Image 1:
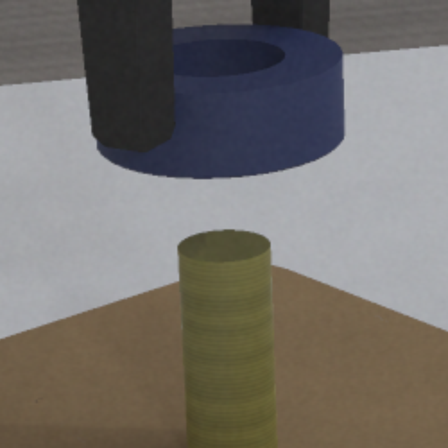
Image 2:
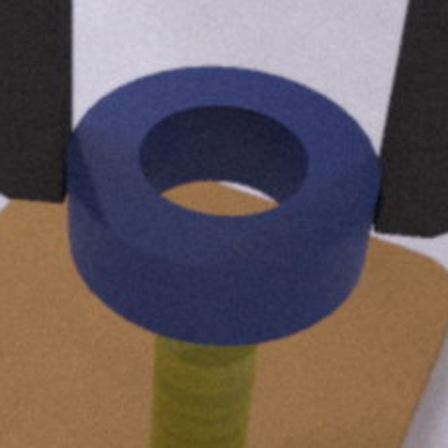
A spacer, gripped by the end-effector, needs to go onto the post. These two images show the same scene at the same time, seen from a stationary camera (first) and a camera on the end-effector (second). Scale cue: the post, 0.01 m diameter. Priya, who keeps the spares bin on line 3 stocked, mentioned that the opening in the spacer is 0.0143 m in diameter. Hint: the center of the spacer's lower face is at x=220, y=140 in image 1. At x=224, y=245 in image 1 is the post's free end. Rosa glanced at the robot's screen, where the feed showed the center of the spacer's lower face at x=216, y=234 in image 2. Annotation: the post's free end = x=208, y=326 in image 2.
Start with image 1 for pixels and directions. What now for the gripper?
It's lined up and straight, so slide it straight on.

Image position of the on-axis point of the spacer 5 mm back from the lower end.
x=218, y=94

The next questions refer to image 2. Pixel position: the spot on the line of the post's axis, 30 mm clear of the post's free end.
x=232, y=67

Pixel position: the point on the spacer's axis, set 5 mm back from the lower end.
x=220, y=192

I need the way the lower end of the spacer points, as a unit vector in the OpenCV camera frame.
[-0.05, 0.77, 0.63]

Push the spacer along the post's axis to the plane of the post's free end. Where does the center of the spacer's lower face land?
x=208, y=325

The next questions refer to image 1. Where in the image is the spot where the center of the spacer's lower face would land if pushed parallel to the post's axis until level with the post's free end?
x=225, y=245
